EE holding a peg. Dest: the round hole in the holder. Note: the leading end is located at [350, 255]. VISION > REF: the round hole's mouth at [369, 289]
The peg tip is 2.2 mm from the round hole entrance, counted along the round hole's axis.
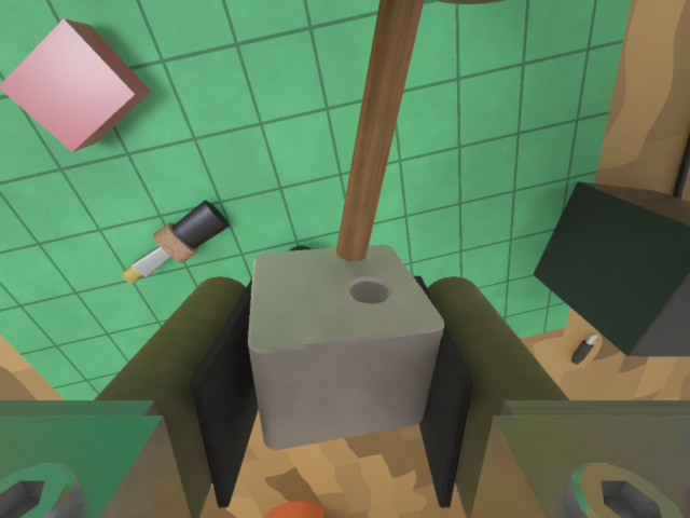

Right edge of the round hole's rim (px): [389, 290]
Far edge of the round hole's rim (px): [369, 278]
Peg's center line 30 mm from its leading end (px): [398, 15]
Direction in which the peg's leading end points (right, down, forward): [-0.17, 0.87, 0.47]
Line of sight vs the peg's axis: 63°
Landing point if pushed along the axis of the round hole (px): [350, 267]
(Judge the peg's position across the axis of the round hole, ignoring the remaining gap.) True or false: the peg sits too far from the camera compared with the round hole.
True
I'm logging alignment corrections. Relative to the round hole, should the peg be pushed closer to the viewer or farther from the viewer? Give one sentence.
It should be pushed closer to the viewer.
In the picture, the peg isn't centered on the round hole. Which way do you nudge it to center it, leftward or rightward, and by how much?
Rightward, 3 mm
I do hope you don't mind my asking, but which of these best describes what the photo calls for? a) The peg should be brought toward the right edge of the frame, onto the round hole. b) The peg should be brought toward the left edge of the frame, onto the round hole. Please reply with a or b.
a
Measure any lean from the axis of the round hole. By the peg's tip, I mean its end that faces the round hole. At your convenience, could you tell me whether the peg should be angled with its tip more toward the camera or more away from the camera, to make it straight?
Away
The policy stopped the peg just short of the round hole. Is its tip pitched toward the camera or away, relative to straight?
Its tip is pitched toward the camera.
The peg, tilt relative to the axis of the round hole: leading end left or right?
Left
